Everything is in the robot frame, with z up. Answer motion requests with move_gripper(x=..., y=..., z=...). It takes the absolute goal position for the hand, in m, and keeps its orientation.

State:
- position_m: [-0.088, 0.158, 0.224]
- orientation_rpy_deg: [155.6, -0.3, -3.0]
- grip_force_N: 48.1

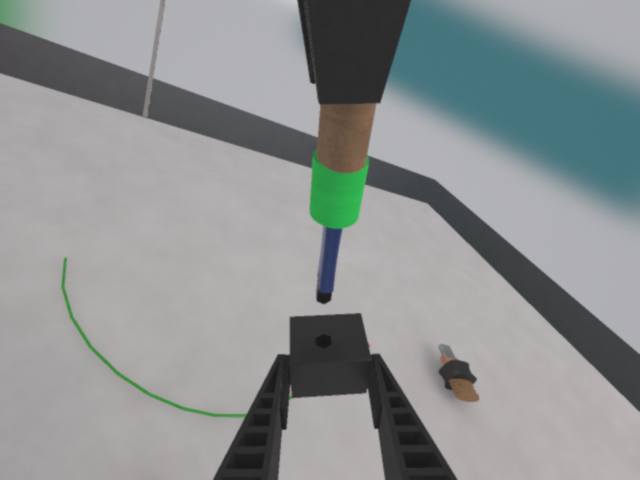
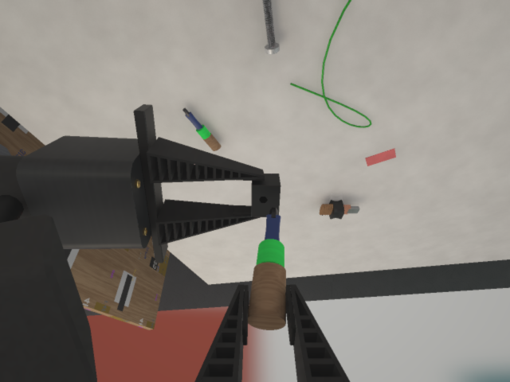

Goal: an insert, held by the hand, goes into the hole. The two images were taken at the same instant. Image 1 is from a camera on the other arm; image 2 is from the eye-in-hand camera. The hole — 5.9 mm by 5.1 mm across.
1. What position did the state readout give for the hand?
[-0.088, 0.158, 0.224]
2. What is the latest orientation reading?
[155.6, -0.3, -3.0]
